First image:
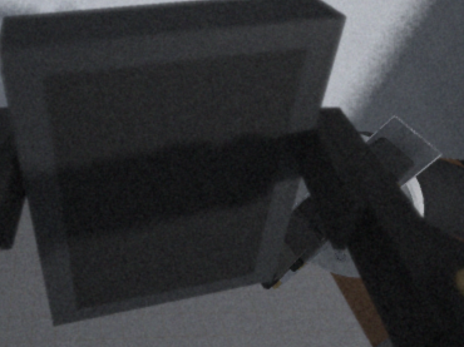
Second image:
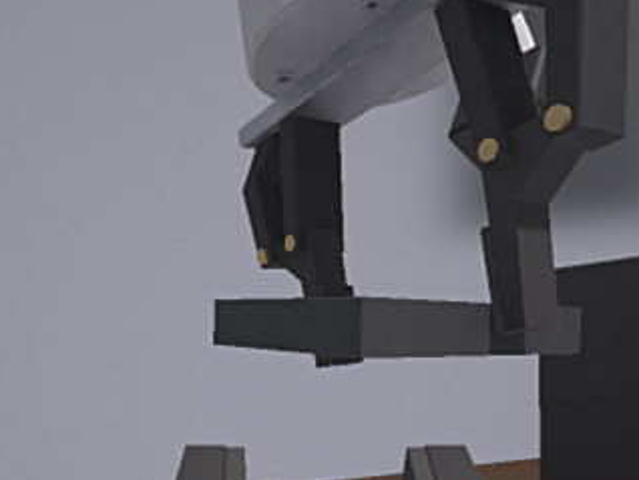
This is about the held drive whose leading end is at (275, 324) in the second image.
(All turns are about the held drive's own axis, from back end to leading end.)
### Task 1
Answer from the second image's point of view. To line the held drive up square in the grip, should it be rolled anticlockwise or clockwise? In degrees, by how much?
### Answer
11.2° anticlockwise
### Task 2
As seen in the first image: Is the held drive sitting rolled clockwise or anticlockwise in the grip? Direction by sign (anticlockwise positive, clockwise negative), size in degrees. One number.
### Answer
11.2
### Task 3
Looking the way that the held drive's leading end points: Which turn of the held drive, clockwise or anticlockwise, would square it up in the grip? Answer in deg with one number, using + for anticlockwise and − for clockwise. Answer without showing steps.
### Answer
-11.2
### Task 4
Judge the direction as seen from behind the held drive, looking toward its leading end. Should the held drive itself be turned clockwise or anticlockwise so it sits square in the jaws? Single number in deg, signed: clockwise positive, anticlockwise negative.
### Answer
11.2
